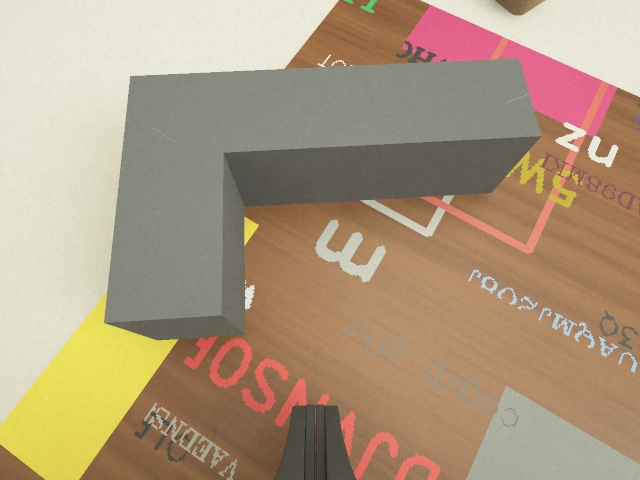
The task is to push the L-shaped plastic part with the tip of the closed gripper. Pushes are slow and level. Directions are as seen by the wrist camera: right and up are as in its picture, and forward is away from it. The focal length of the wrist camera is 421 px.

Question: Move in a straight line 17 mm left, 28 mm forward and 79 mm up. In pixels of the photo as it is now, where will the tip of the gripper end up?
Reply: (263, 128)

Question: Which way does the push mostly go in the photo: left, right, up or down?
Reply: up

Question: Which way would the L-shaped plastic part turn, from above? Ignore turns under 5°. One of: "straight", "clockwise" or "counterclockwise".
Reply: clockwise
